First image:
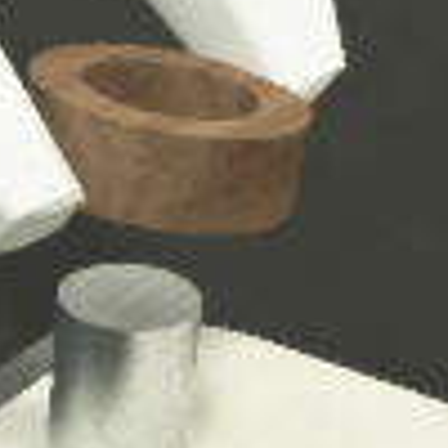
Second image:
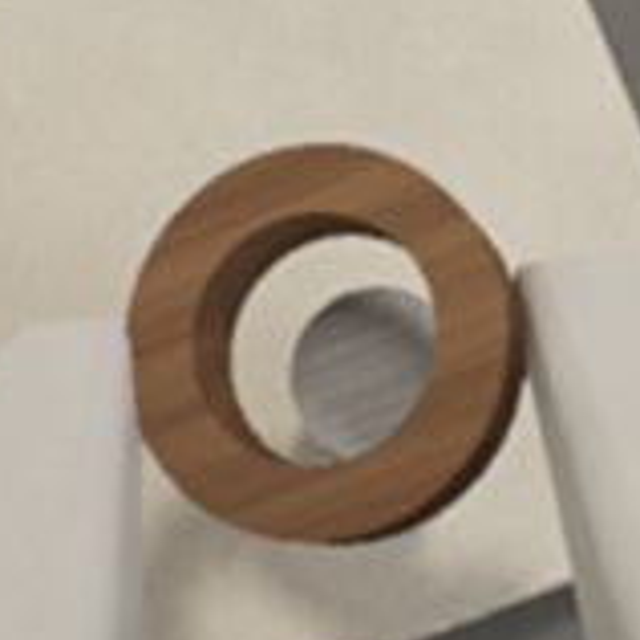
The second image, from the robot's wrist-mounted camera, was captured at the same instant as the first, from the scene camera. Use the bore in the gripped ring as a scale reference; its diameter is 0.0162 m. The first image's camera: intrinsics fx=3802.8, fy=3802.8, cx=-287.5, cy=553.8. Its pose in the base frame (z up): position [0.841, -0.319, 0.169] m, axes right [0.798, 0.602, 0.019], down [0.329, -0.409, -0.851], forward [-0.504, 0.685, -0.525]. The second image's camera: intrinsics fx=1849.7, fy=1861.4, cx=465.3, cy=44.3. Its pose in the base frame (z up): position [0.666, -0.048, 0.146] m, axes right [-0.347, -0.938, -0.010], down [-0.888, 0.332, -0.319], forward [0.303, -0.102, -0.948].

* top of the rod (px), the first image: [129, 297]
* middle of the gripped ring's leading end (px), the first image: [151, 185]
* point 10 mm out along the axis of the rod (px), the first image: [138, 198]
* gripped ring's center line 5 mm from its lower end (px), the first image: [161, 132]
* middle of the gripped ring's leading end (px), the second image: [345, 353]
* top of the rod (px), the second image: [377, 373]
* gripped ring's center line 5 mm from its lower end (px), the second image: [327, 344]
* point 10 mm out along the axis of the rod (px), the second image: [369, 351]
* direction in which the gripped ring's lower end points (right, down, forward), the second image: [0.17, 0.28, 0.94]
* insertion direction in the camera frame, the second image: [0.01, 0.32, 0.95]
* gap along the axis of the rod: 10.8 mm
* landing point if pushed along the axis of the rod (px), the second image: [355, 377]
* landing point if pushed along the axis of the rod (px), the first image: [142, 291]
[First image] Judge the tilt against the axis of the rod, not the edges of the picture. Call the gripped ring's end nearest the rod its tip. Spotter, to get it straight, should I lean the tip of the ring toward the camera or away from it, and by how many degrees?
Away from the camera, 8°
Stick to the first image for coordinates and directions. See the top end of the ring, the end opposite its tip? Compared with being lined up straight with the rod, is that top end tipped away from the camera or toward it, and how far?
Away from the camera, 8 degrees.
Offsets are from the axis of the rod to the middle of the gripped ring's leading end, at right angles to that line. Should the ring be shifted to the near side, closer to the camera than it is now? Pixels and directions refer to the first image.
Yes
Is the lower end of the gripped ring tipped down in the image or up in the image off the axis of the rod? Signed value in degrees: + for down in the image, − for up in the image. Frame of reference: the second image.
-2
